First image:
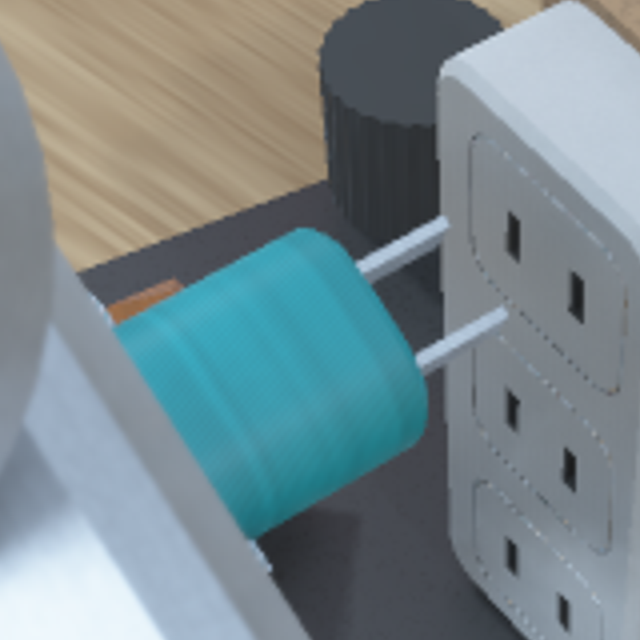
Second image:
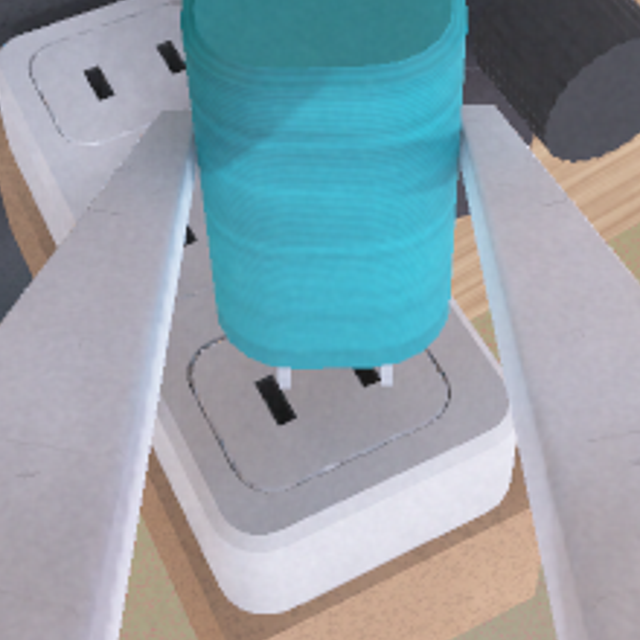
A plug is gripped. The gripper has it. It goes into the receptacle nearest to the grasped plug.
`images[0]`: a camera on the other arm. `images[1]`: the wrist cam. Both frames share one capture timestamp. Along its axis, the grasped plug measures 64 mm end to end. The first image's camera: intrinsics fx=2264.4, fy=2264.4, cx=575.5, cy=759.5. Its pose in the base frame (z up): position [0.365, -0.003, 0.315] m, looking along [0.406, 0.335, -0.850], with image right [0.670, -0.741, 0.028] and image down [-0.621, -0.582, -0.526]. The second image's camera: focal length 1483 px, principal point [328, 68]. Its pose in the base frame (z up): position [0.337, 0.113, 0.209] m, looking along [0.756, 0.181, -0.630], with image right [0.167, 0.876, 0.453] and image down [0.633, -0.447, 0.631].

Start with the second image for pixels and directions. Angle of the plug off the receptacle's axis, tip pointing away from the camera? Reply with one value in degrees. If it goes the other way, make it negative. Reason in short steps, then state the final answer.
Tip at [335, 367]
50 mm back along its center line: [326, 92]
If it were straight, that would be at [329, 96]
The difference has a component of 4.0 px farther from the camera
At about 7.06 px/mm, that's 4.0 / 7.06 = 0.6 mm
Its tail end leans asin(0.6 / 50) = 1° that way, so its tip points closer to the camera
Final answer: -1
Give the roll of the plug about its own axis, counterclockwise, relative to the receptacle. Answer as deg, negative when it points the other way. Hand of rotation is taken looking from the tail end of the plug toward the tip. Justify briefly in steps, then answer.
Across its tip, its midline runs from [279, 368] to [391, 366]
Matched to the receptacle, that would run from [285, 389] to [384, 345]
So it's rolled about 26° clockwise
Final answer: -26
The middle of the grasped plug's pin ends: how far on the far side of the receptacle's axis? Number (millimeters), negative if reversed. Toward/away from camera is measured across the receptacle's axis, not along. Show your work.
The second image: tip at [335, 367], receptacle at [318, 381]
The first image: tip at [472, 274], receptacle at [545, 266]
Let g be the gap along the axis, d the offset away from the second image's camera, and s the offset to the right in the second image
s ≈ 2.3 mm
In the second image it looks 1.6 mm out along the axis: 0.54 g + 0.84 d - 0.01 s = 1.6
In the first image it looks 8.1 mm out along the axis: 0.9 g + 0.42 d + 0.09 s = 8.1
Solving: g = 11.2 mm, d = -5.3 mm
Final answer: -5.3
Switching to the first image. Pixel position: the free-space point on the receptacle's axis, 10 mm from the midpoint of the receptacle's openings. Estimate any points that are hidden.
[480, 302]
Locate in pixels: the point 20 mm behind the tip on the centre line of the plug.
[334, 351]
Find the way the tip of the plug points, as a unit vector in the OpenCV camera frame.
[0.79, -0.52, 0.33]
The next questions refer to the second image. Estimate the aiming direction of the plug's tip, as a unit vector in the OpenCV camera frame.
[0.02, 0.71, 0.71]
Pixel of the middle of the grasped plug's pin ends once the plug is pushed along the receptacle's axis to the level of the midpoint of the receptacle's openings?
[336, 414]
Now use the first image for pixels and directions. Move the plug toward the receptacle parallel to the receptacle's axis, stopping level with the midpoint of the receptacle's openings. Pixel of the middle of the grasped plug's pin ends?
[546, 233]
